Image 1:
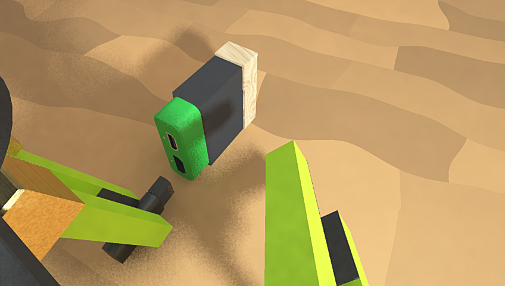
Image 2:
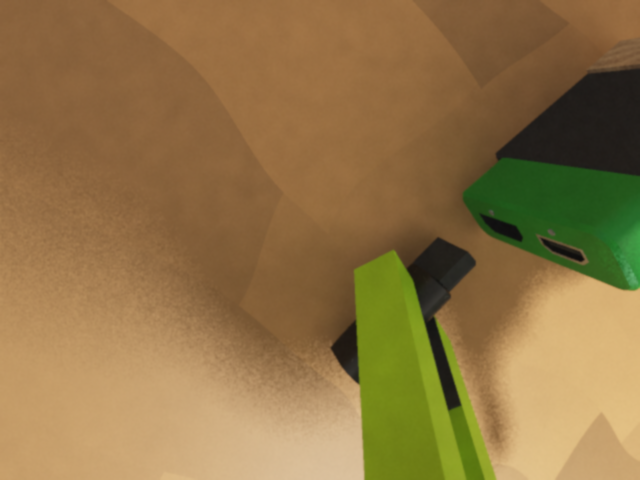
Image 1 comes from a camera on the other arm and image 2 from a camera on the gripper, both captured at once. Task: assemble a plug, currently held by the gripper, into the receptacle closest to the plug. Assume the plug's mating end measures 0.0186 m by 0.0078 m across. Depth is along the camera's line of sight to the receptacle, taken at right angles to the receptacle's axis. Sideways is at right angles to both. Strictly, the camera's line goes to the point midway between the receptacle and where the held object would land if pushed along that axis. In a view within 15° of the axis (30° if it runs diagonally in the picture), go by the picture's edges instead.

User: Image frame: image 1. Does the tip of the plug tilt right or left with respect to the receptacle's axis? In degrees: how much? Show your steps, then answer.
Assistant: Tip at (168, 185)
50 mm back along its center line: (116, 251)
If it were straight, that would be at (110, 247)
The difference has a component of 6.8 px right
At about 1.71 px/mm, that's 6.8 / 1.71 = 4.0 mm
Its rear end leans asin(4.0 / 50) = 5° that way, so its tip points left
Answer: Left, 5°
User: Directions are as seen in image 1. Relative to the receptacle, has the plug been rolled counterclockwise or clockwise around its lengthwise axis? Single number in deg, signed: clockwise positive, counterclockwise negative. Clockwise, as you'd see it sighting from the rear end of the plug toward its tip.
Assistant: -1
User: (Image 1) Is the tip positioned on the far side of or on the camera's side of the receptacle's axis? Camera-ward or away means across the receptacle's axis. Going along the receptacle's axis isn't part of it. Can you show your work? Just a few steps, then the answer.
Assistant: Image 1: tip at (168, 185), receptacle at (179, 165)
Image 2: tip at (458, 251), receptacle at (501, 228)
Let g be the gap along the axis, d the offset away from image 1's camera, and s the offset to the right in image 1
s ≈ 3.3 mm
In image 1 it looks 14.9 mm out along the axis: 0.94 g + 0.34 d = 14.9
In image 2 it looks -3.5 mm across the axis (down is positive): -0.91 d + 0.42 s = -3.5
Solving: g = 13.9 mm, d = 5.4 mm
Answer: Far side
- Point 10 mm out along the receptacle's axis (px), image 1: (169, 175)
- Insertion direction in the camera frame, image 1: [0.54, -0.66, 0.52]
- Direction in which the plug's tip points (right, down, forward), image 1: [0.46, -0.70, 0.54]
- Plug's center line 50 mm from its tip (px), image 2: (353, 358)
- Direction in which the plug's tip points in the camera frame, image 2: [0.70, -0.71, 0.01]
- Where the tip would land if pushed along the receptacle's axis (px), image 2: (490, 223)
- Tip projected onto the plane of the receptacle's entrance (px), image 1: (181, 170)
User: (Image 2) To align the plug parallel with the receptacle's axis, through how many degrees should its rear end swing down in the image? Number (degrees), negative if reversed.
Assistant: -4
